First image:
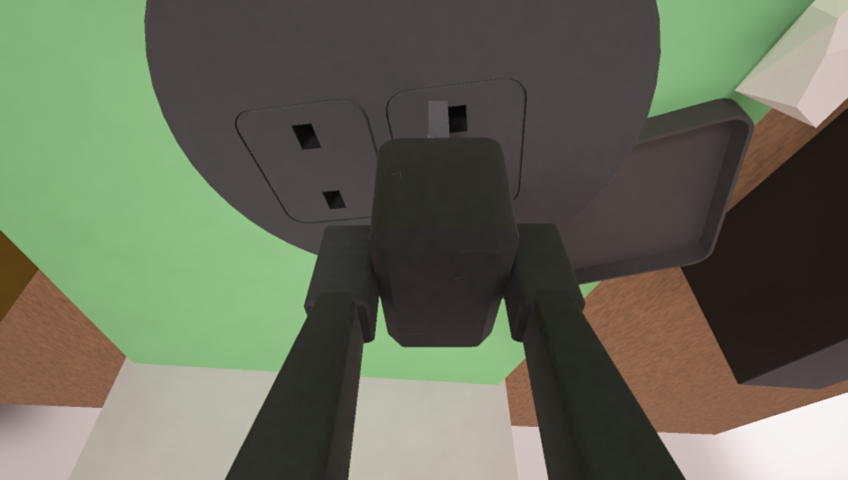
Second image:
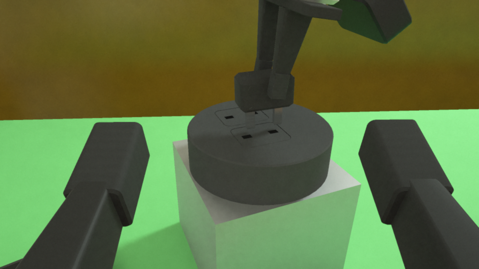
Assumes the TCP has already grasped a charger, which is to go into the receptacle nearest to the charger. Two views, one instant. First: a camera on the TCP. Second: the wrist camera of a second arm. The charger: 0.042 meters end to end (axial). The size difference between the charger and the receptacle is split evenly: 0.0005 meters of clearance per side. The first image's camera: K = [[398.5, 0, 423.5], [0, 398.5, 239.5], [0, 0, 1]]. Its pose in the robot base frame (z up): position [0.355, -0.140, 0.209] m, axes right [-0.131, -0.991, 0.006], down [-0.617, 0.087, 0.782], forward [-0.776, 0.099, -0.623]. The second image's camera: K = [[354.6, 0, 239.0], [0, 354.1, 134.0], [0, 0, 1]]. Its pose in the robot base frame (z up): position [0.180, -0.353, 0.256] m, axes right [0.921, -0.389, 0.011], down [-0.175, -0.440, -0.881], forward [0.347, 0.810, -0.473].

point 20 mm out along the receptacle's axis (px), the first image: [464, 214]
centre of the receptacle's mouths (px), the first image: [459, 156]
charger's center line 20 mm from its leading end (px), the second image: [263, 101]
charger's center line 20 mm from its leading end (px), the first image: [438, 215]

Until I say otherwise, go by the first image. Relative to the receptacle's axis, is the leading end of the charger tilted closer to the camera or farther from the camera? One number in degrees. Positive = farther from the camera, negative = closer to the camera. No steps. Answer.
-2
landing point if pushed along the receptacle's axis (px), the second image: [263, 129]

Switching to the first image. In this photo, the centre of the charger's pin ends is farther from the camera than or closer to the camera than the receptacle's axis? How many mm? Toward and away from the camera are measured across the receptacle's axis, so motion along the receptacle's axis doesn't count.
5 mm closer

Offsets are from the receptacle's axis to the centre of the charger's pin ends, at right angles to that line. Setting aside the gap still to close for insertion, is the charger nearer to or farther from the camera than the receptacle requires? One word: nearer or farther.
nearer
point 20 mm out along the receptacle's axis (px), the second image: [261, 110]

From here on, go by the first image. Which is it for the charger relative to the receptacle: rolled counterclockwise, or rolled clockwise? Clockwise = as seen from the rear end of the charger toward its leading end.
clockwise

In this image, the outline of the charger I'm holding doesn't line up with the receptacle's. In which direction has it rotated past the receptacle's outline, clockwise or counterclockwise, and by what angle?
Clockwise, 7°.

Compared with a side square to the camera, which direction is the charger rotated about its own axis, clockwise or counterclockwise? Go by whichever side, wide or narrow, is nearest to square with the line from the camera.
clockwise
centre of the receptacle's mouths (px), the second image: [260, 134]
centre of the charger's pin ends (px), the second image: [263, 125]
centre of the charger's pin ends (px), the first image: [436, 151]
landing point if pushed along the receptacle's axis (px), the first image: [436, 141]
